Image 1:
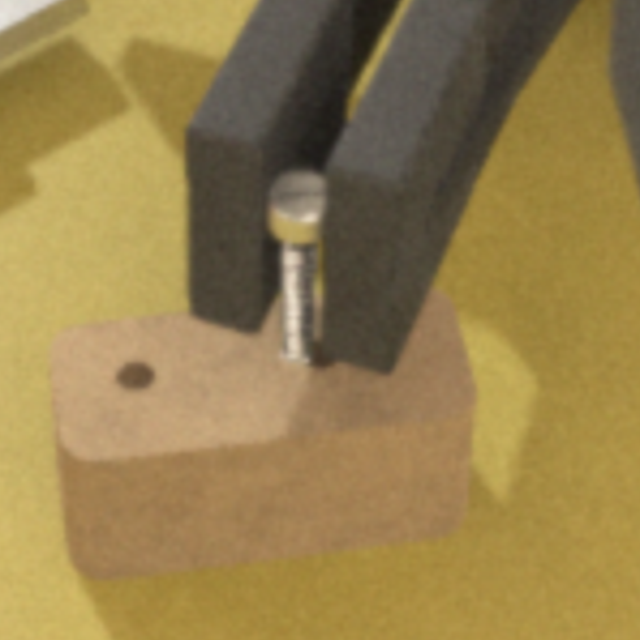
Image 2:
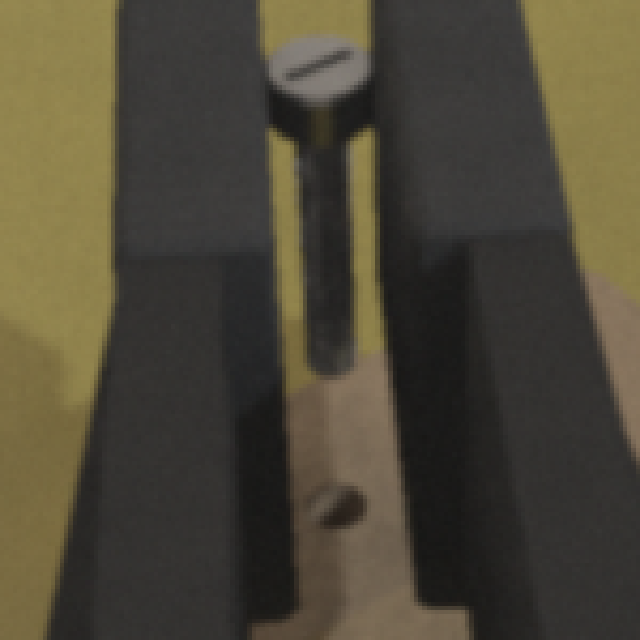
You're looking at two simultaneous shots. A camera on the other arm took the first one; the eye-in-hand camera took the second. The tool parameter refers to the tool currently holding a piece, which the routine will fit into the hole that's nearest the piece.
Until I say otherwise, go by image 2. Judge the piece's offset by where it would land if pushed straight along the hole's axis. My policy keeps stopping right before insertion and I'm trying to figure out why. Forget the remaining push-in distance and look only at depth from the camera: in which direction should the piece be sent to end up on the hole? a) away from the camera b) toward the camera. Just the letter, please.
b
